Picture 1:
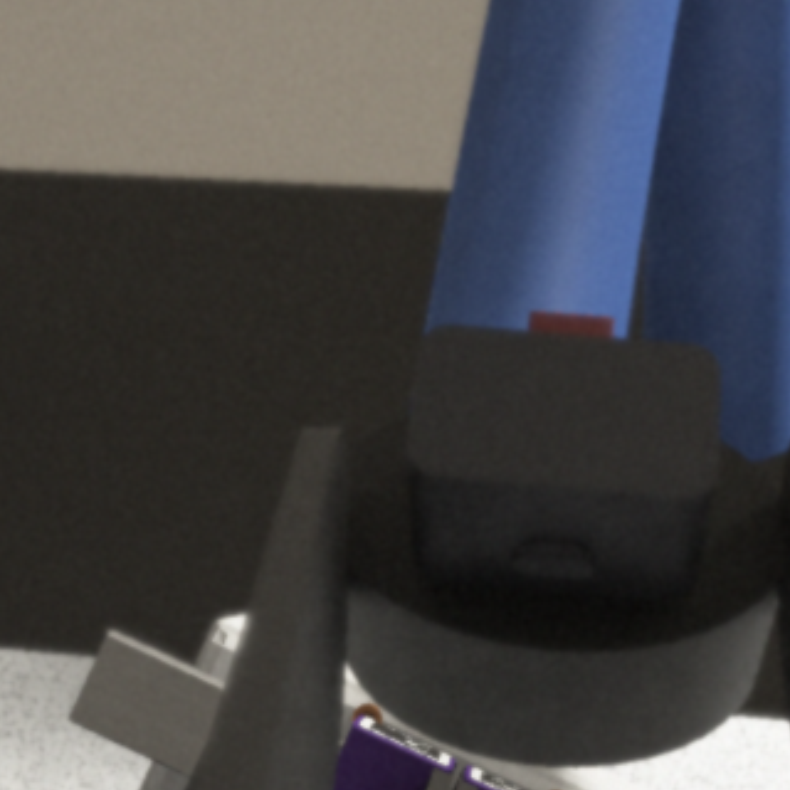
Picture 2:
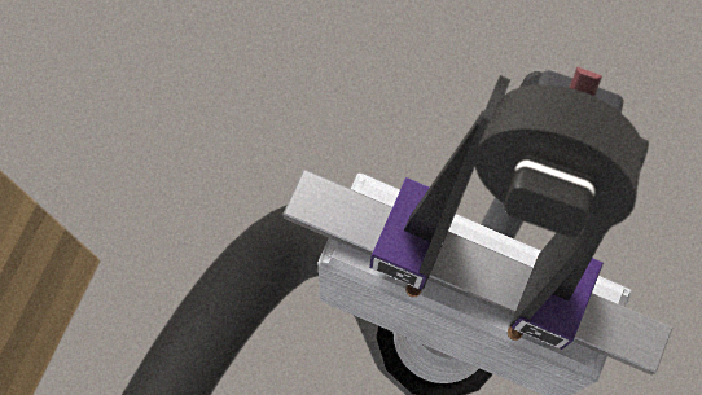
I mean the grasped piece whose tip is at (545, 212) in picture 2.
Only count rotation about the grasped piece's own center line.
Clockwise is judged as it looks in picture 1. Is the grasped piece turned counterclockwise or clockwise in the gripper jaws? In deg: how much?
clockwise, 4.7°
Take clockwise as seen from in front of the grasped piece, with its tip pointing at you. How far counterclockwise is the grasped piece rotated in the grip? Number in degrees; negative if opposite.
4.7
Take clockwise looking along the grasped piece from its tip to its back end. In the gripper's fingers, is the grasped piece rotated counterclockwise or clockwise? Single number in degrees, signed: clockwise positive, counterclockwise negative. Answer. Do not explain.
-4.7
